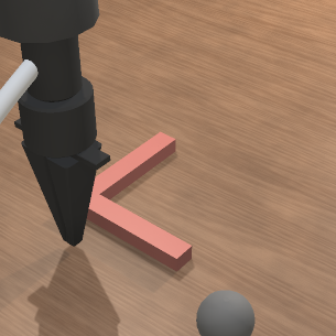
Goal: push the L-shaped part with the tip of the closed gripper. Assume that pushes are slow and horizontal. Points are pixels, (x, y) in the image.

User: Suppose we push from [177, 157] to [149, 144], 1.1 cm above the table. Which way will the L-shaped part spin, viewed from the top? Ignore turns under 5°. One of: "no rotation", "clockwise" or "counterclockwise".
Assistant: counterclockwise
